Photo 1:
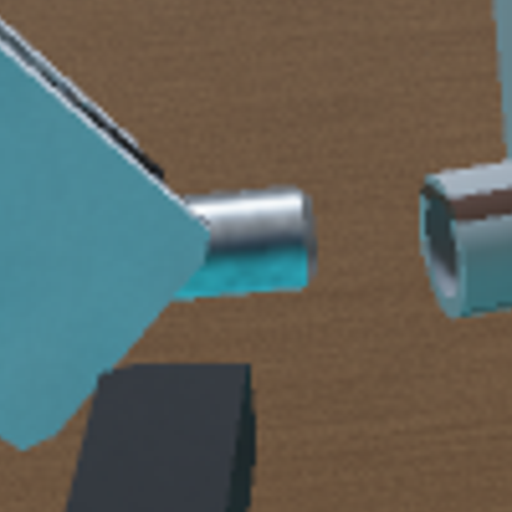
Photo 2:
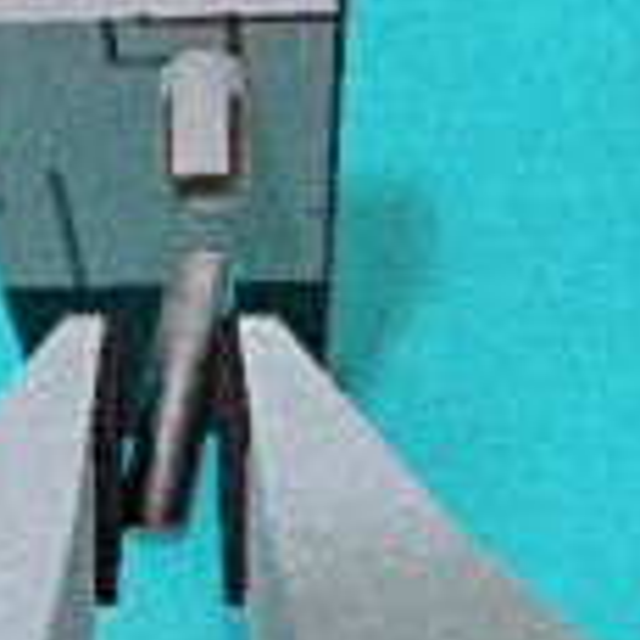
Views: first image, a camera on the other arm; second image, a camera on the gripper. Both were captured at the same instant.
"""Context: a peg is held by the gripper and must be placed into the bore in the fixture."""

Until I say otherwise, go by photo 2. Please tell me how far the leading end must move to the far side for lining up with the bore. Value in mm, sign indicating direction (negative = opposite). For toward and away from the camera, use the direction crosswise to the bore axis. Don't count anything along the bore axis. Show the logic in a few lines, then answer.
Photo 2: leading end at [205, 258], bore at [204, 194]
Photo 1: leading end at [312, 235], bore at [441, 246]
Let g be the gap along the axis, d the offset away from photo 2's camera, and s the offset to the right in photo 2
s ≈ 0.0 mm
In photo 2 it looks 6.3 mm out along the axis: 0.88 g + 0.48 d = 6.3
In photo 1 it looks -2.2 mm across the axis (down is positive): 0.94 d + 0.34 s = -2.2
Solving: g = 8.4 mm, d = -2.3 mm
=> 2.3

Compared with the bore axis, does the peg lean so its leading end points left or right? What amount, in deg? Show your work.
Leading end at [205, 258]
20 mm back along its center line: [168, 445]
If it were straight, that would be at [207, 450]
The difference has a component of 39.1 px left
At about 10.64 px/mm, that's 39.1 / 10.64 = 3.7 mm
Its back end leans asin(3.7 / 20) = 11° that way, so its leading end points right
=> 11 deg right
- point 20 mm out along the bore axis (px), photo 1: [141, 300]
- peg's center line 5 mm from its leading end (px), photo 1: [234, 242]
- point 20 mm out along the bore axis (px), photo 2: [206, 375]
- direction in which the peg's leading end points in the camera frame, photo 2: [0.18, -0.89, 0.42]
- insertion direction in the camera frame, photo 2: [0.00, -0.91, 0.41]
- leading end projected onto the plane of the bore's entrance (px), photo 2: [205, 182]
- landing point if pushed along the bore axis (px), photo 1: [439, 213]

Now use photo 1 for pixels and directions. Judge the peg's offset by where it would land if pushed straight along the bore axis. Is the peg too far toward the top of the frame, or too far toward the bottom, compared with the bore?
Too far toward the top

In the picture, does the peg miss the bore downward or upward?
It misses upward in the picture.
